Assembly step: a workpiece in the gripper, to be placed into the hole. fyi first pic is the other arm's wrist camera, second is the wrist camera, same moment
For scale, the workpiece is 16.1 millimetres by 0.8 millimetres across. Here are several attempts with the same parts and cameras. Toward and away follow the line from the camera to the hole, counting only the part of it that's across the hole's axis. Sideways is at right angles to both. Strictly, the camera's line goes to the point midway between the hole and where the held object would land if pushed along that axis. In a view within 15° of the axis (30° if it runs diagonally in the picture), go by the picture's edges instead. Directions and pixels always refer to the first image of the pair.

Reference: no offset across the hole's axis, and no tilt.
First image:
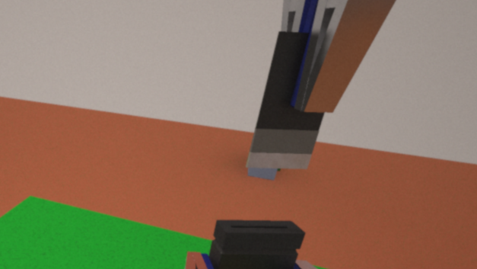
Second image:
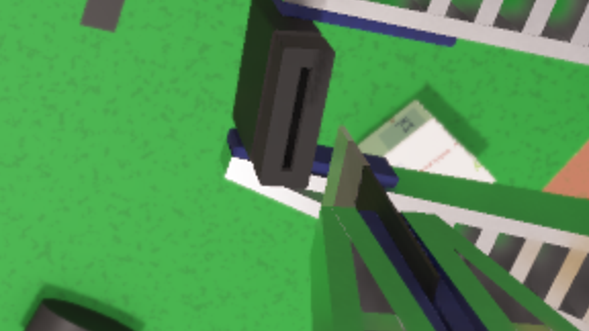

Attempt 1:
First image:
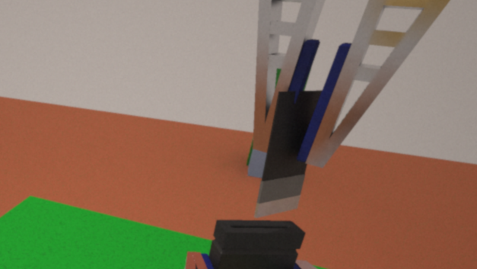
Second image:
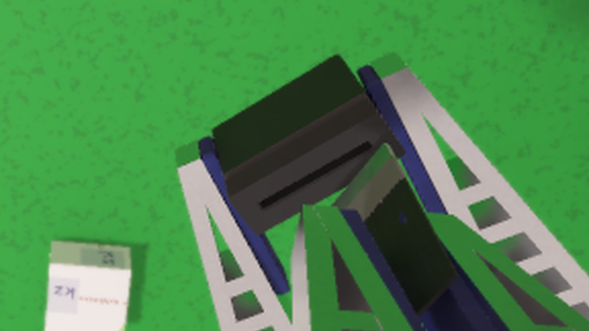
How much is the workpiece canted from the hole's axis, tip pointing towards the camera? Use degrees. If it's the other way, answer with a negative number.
2.7
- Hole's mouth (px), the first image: [260, 226]
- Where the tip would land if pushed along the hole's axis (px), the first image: [271, 228]
